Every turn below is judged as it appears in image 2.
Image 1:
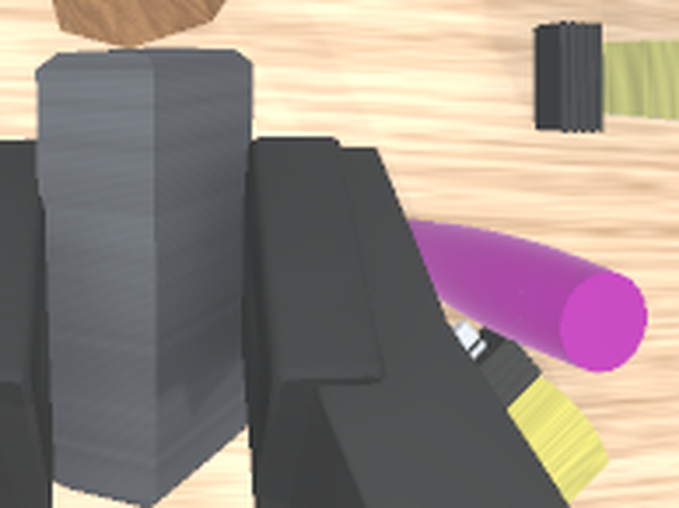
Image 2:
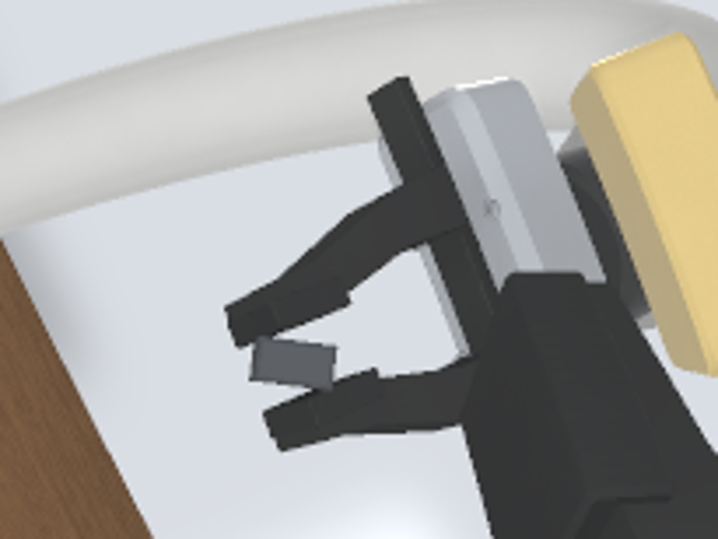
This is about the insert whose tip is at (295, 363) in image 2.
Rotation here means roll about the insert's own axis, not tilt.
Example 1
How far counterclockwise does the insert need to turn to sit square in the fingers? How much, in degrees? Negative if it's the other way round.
29
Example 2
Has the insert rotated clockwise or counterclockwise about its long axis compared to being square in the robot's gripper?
Clockwise
